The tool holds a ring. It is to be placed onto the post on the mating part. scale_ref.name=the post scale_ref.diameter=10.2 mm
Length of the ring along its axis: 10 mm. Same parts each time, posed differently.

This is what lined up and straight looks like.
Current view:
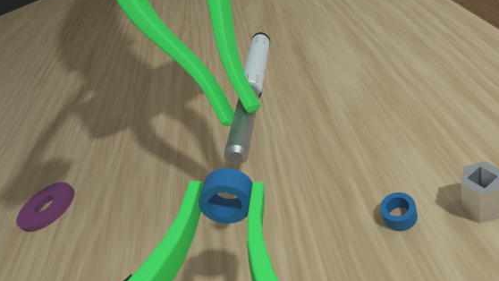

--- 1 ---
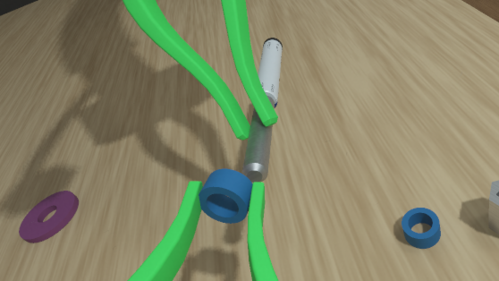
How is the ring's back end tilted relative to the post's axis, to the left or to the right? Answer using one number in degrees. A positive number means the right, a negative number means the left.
-11
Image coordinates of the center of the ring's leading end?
(231, 186)
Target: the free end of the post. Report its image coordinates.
(254, 176)
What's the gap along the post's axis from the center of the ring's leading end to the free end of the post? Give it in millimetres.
6.1 mm

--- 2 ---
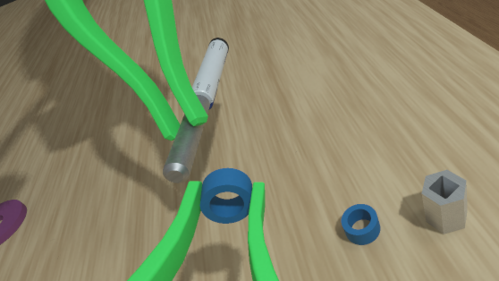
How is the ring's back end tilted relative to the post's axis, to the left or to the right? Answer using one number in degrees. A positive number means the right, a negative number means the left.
5
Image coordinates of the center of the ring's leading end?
(227, 187)
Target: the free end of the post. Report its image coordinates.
(175, 176)
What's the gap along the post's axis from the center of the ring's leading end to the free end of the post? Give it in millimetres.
5.2 mm

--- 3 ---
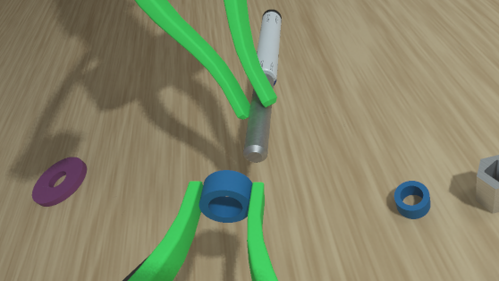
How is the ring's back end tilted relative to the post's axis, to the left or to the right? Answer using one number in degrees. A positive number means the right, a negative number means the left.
1
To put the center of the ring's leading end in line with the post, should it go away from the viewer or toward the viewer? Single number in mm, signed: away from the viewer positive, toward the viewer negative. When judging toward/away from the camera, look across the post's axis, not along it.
0.1
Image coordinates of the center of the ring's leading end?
(228, 186)
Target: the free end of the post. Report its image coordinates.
(254, 157)
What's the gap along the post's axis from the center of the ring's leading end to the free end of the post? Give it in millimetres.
17.4 mm

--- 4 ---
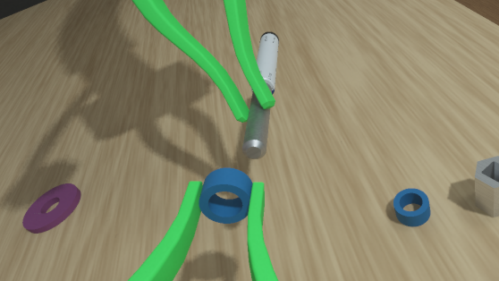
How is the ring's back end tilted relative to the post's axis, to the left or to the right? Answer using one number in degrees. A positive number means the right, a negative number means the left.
1
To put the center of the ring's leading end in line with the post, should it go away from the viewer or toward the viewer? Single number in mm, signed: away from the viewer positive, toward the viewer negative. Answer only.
-3.6
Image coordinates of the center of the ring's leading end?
(228, 187)
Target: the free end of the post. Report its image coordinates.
(253, 152)
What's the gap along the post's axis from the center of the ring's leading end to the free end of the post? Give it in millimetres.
19.3 mm

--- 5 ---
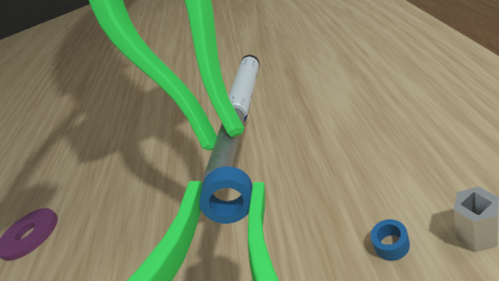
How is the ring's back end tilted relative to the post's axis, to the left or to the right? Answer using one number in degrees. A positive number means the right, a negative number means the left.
5
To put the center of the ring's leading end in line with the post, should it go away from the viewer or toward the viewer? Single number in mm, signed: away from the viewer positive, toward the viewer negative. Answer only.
5.0
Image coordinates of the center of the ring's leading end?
(227, 187)
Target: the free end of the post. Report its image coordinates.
(214, 184)
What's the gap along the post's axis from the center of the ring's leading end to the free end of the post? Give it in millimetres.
6.2 mm

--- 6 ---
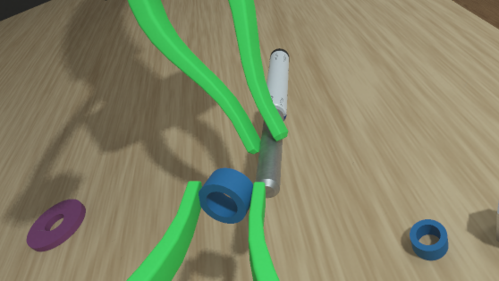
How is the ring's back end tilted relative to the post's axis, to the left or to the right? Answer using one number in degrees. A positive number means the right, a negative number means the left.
-16
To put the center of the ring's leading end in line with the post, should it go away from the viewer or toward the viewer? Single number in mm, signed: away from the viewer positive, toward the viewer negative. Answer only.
4.0
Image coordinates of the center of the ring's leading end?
(232, 187)
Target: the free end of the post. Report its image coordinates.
(266, 192)
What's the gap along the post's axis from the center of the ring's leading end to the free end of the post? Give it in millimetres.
4.1 mm

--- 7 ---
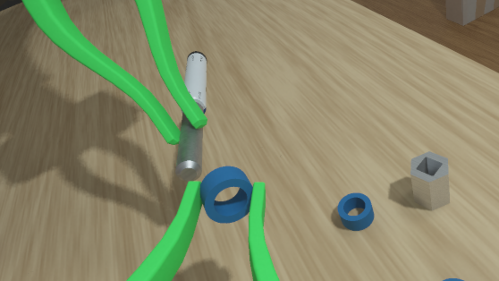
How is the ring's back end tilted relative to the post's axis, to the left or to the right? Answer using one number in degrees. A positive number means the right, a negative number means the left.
12
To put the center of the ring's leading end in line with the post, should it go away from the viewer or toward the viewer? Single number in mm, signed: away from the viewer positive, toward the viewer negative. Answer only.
2.0
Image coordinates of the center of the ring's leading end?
(224, 187)
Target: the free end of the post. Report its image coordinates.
(188, 174)
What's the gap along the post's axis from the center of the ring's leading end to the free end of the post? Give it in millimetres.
11.8 mm
